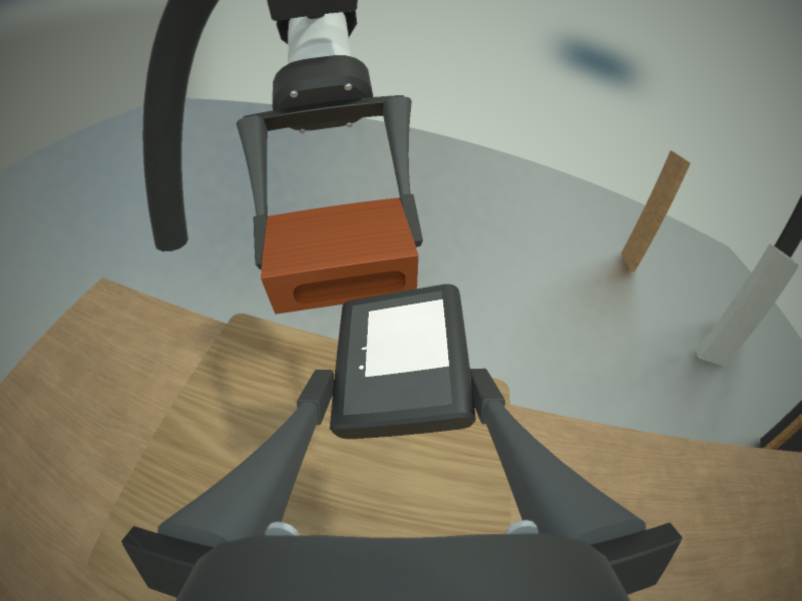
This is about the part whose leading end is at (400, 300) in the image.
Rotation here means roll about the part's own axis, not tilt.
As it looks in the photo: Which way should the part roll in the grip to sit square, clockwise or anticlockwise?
Clockwise

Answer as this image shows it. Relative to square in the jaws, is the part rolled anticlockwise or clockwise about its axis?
Anticlockwise

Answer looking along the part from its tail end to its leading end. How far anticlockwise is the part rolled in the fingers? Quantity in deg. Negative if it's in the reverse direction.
14

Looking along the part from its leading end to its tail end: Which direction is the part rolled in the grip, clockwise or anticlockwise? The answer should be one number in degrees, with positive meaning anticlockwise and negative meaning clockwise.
-14
